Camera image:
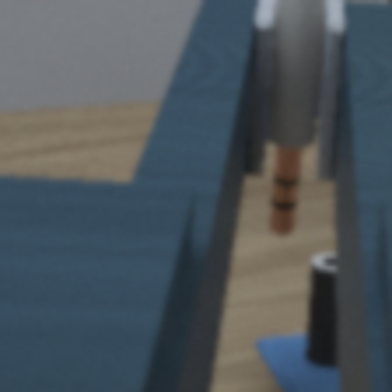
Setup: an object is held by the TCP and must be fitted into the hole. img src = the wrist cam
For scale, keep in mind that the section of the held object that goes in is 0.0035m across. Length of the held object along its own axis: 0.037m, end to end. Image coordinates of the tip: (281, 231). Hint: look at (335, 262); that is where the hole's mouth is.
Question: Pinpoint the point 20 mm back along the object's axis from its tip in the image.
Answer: (294, 96)
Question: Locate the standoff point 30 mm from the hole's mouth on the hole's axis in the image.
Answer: (348, 64)
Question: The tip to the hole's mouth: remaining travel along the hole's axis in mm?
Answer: 9.6 mm
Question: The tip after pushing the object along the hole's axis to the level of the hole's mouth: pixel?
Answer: (277, 298)
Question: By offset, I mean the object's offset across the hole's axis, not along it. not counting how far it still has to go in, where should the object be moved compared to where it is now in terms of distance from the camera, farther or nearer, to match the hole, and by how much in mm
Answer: farther, 14.9 mm
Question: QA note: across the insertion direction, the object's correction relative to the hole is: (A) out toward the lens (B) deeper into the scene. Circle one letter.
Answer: B
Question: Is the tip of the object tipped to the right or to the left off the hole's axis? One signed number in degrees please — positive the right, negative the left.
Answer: -2
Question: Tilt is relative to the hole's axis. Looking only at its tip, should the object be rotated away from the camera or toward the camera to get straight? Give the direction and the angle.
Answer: Toward the camera, 10°
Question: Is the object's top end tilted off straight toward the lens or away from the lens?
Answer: Toward the lens, 10 degrees.
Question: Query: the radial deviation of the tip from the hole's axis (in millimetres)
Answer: 16.9 mm
